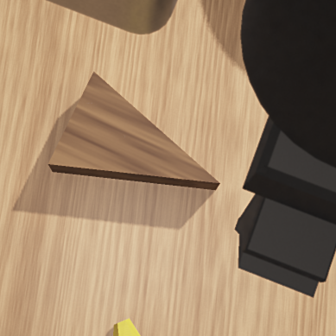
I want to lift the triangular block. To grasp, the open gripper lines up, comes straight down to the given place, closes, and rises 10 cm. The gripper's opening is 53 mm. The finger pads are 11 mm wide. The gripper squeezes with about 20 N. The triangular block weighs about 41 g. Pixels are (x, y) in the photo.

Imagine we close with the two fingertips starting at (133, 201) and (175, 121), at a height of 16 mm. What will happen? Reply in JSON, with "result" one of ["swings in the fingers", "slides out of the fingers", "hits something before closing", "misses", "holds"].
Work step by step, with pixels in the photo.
Way in: clear.
The fingers overlap it by 8 mm from their tips.
Width at the pads: 28 mm
Once gripped, the pads press on it about 20° from head-on.
Weight: about 41 g
Center of mass: (120, 143), 23 mm horizontally from the middle of where it's gripped
The pads can hold that.
Answer: {"result": "holds"}
